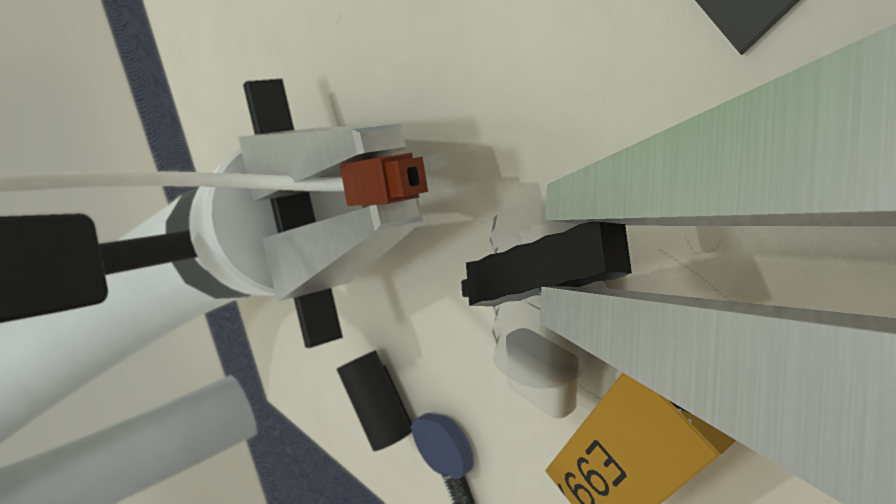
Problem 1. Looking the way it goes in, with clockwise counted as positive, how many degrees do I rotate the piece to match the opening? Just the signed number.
-16
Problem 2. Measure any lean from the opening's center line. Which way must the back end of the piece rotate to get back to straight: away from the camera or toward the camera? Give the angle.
Toward the camera, 3°
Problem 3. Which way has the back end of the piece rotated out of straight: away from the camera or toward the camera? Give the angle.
Away from the camera, 3°
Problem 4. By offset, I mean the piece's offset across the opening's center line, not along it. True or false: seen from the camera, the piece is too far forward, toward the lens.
False
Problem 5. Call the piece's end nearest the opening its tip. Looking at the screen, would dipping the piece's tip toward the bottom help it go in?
No
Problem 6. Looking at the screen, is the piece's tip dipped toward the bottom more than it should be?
Yes
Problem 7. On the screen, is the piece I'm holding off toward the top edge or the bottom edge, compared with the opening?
bottom
